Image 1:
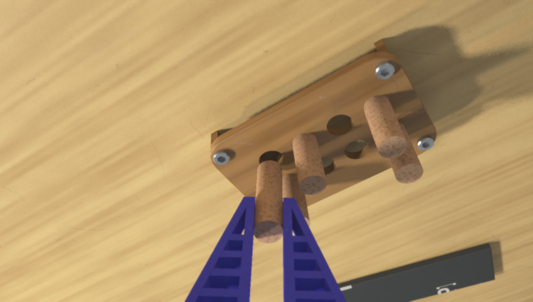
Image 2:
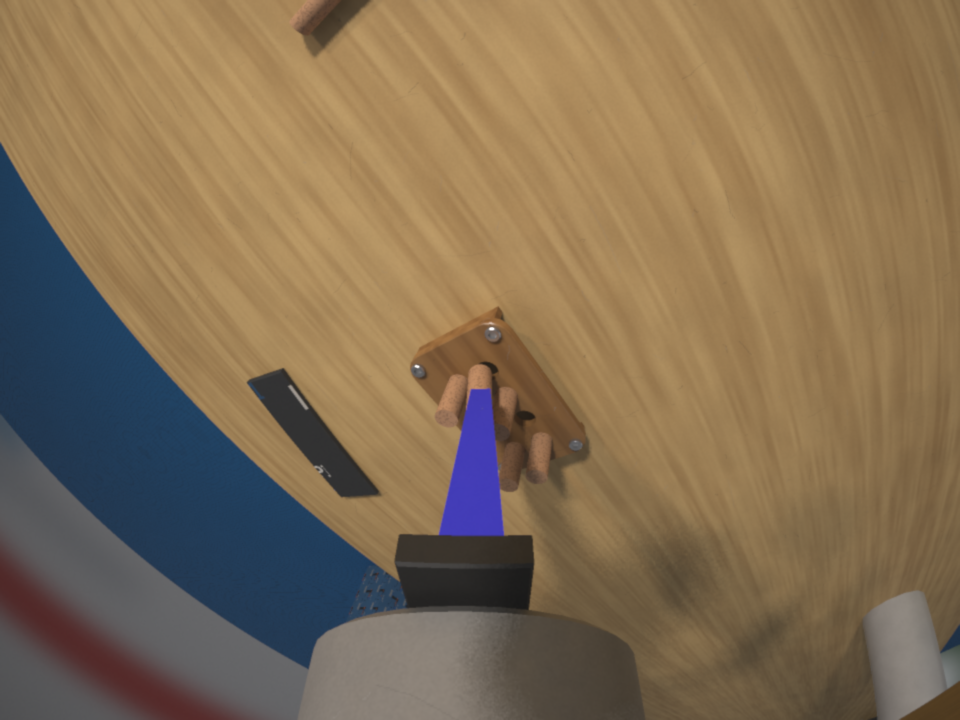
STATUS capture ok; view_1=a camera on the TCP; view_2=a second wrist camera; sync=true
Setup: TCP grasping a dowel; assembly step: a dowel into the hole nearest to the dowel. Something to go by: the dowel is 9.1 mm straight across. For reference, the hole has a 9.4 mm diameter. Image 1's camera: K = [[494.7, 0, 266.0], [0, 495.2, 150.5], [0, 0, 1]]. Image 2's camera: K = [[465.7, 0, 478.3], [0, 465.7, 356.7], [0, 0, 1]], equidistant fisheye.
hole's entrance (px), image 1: x=271, y=160
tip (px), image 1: x=269, y=170
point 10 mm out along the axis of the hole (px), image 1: x=273, y=179
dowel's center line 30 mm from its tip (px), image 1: x=268, y=223
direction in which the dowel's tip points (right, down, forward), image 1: [0.02, -0.51, 0.86]
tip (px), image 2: x=480, y=374
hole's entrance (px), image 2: x=487, y=371
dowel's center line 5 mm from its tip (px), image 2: x=479, y=381
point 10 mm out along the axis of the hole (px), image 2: x=482, y=387
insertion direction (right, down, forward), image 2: [0.20, -0.58, 0.79]
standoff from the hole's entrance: 3.5 mm
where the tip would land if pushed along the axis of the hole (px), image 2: x=481, y=368
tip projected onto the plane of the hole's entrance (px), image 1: x=269, y=164
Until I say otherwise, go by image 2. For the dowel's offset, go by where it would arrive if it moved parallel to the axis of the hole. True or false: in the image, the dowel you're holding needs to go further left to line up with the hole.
False
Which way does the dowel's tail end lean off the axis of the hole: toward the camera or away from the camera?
toward
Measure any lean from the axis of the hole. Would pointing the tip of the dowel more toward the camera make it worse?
No
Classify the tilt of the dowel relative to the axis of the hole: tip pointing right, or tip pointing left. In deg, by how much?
left, 9°
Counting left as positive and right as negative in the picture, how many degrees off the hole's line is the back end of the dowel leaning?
-9°
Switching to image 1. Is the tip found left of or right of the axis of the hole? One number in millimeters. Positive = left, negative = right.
+1.1
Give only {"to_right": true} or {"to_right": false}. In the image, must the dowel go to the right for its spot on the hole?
{"to_right": true}
